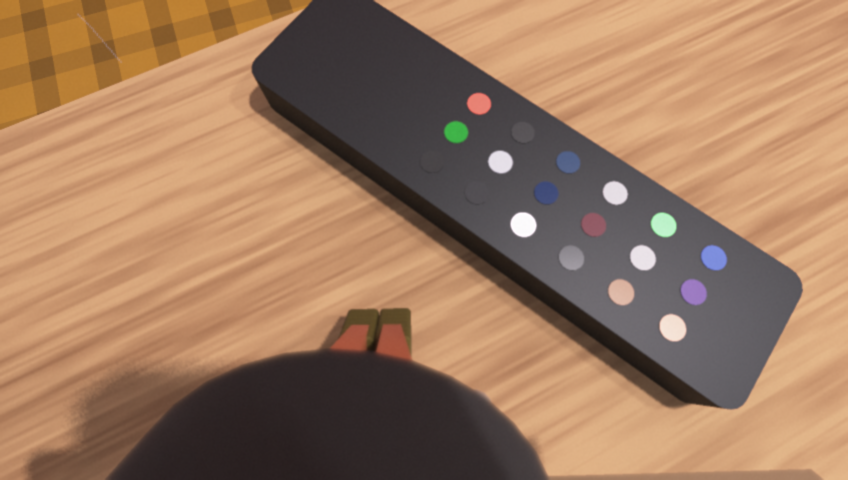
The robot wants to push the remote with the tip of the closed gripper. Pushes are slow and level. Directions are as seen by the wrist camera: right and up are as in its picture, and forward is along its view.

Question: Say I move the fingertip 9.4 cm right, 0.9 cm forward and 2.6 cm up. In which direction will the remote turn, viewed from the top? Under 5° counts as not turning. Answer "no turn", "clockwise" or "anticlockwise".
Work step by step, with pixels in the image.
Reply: The push goes from (379, 324) to (693, 232).
In the image, it goes mostly right.
The center of mass is at (505, 181).
The push's line passes below the center of mass.
Pushing right, below the center of mass, turns it counterclockwise.
Answer: anticlockwise
